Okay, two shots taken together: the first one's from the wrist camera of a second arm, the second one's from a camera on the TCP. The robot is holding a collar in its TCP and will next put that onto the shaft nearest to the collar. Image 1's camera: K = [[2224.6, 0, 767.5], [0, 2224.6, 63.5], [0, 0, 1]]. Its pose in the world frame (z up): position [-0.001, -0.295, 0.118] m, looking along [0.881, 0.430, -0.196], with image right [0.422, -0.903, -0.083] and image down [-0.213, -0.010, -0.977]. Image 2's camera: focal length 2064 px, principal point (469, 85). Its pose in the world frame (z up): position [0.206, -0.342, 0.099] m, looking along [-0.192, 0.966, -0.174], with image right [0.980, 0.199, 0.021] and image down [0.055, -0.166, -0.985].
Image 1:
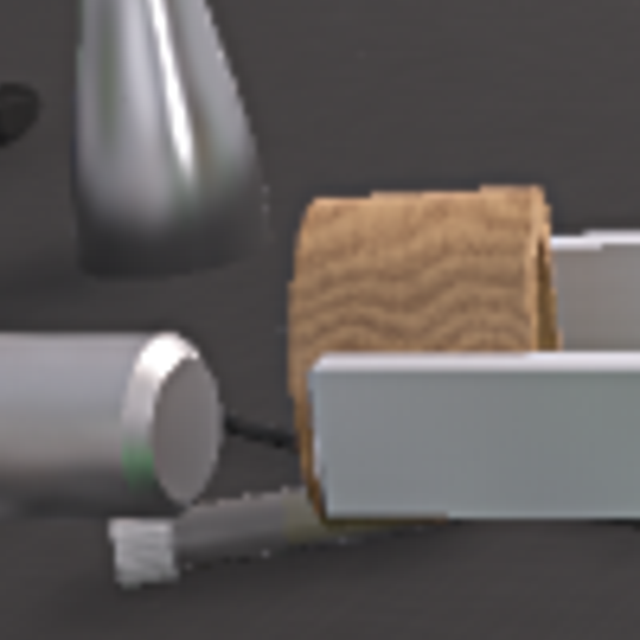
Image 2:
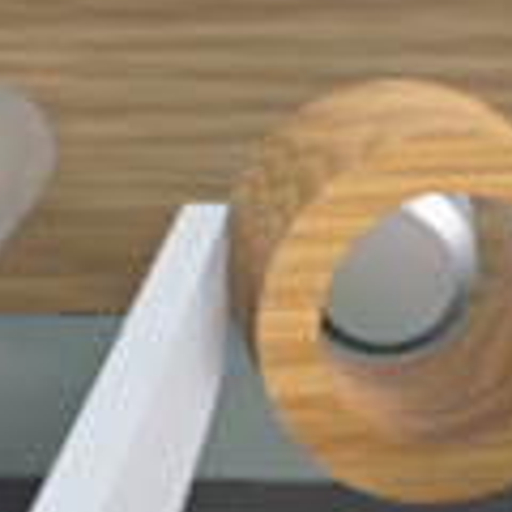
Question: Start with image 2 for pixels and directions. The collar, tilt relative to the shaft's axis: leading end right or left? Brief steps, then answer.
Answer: Leading end at (389, 248)
20 mm back along its center line: (444, 316)
If it were straight, that would be at (384, 310)
The difference has a component of 59.2 px right
At about 12.25 px/mm, that's 59.2 / 12.25 = 4.8 mm
Its rear end leans asin(4.8 / 20) = 14° that way, so its leading end points left
=> left
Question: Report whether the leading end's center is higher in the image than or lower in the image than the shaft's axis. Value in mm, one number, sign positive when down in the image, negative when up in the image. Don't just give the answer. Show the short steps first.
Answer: Leading end at (389, 248), shaft at (384, 274)
Gap along the axis ≈ 15.0 mm
Pushed straight on, it lands at (392, 209)
Its miss has a component of 64.5 px up in the image
Scale that way ≈ 9.87 px/mm
Offset = 64.5 / 9.87 = 6.5 mm
=> -6.5
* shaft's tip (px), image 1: (186, 428)
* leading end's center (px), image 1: (323, 361)
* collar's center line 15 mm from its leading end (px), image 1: (479, 352)
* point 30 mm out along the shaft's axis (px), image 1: (475, 428)
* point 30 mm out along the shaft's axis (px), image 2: (377, 368)
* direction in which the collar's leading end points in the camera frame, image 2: [-0.26, -0.20, 0.94]
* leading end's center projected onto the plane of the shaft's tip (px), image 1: (181, 362)
